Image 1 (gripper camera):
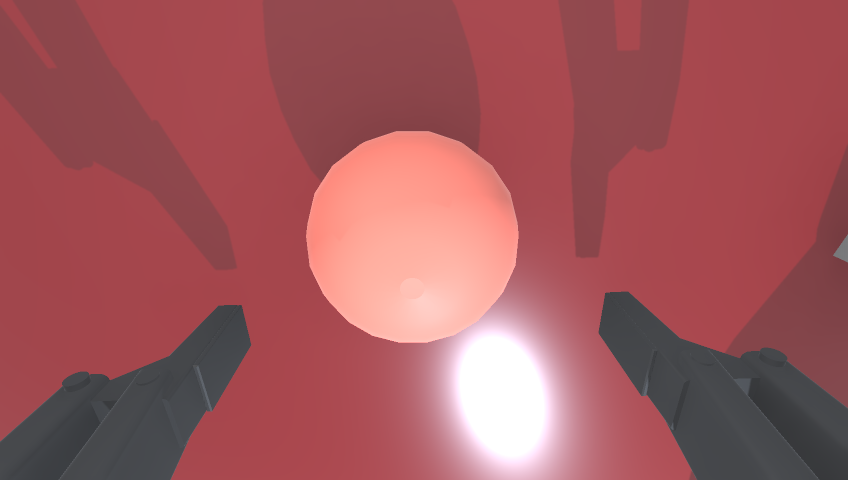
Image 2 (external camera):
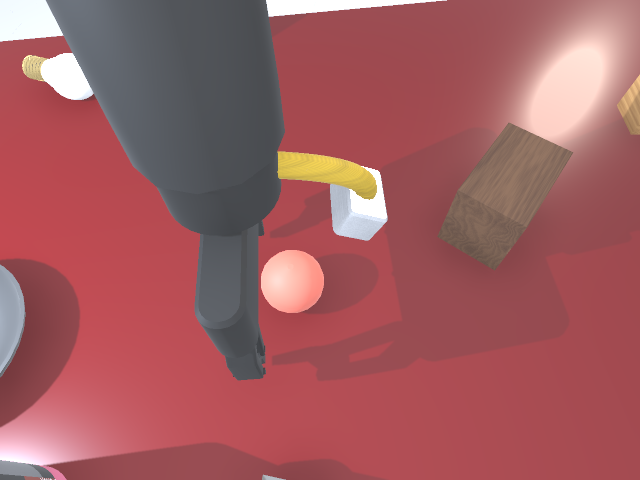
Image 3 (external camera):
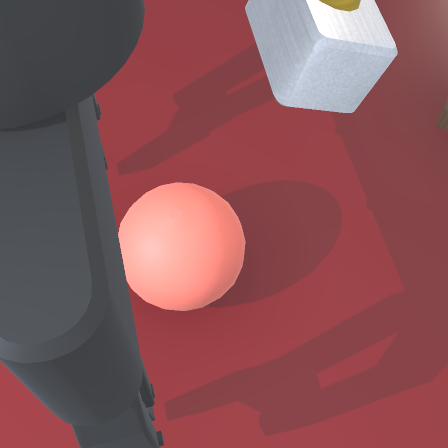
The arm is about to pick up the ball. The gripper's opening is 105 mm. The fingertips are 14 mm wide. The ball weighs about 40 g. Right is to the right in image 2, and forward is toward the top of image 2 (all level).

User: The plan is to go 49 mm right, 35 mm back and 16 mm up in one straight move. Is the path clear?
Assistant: No
